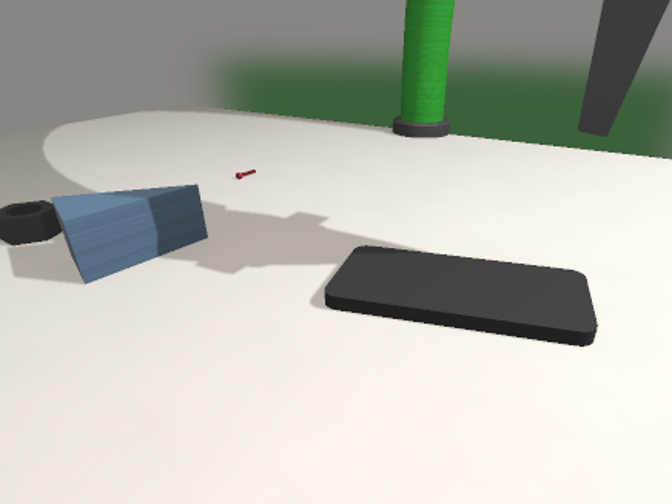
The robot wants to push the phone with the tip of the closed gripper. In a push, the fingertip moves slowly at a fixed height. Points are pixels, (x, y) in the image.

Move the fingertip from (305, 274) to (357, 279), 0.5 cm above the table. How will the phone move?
It slides along with almost no turn.
